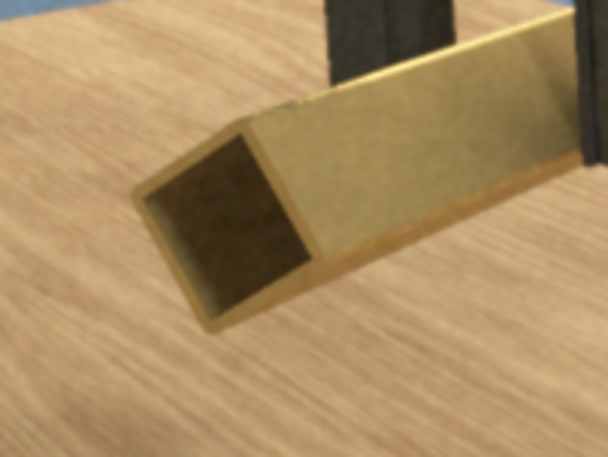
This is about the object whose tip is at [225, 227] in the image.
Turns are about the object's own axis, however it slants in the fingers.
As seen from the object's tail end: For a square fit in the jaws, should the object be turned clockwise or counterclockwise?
counterclockwise

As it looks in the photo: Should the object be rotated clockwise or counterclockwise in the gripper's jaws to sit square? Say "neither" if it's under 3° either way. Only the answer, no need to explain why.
clockwise

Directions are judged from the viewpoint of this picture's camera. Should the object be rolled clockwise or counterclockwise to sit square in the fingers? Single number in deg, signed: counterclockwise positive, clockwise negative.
-30

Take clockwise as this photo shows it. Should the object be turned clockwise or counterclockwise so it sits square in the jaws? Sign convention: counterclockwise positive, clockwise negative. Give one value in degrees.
-30
